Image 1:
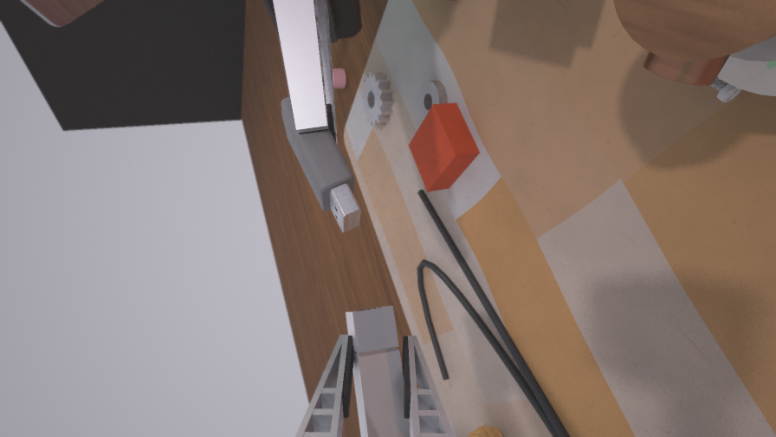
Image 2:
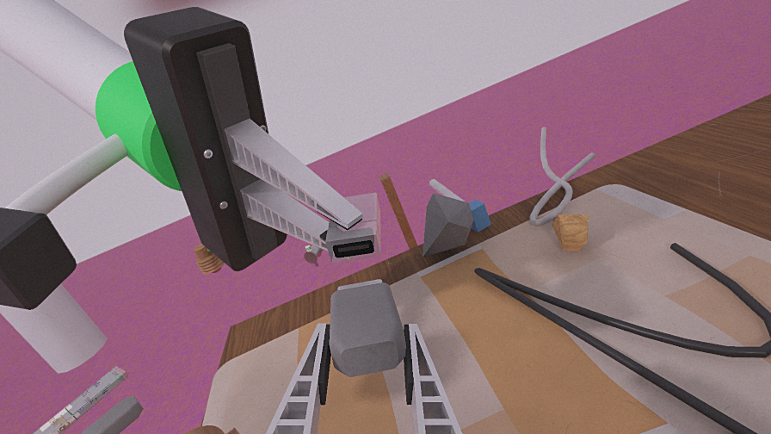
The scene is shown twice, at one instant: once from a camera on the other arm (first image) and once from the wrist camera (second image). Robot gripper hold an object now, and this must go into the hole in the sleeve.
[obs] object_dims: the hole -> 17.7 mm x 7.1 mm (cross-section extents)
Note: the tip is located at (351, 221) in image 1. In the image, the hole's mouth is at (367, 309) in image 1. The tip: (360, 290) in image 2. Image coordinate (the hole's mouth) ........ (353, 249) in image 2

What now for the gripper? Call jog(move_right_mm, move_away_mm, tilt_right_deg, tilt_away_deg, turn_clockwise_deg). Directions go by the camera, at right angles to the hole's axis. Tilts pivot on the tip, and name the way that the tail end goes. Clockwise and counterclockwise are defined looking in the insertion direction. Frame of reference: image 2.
jog(-4.1, 1.9, -4, 19, -2)
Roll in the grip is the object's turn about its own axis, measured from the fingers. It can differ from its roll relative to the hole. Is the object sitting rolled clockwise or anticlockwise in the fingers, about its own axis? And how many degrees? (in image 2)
anticlockwise, 9°
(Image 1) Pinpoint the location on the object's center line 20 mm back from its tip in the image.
(326, 171)
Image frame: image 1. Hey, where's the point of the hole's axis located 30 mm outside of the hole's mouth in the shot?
(354, 215)
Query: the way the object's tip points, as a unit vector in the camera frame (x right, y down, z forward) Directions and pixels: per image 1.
[0.45, 0.85, -0.25]
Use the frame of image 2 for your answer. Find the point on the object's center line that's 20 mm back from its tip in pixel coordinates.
(364, 313)
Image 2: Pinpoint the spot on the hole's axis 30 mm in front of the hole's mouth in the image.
(349, 295)
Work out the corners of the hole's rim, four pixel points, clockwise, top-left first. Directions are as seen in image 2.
(331, 245), (371, 239), (374, 252), (335, 258)
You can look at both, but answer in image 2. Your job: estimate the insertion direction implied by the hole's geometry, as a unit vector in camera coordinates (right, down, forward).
[-0.02, -0.52, 0.85]
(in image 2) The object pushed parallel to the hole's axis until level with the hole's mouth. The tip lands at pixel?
(363, 246)
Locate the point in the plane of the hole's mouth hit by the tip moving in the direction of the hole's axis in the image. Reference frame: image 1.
(363, 309)
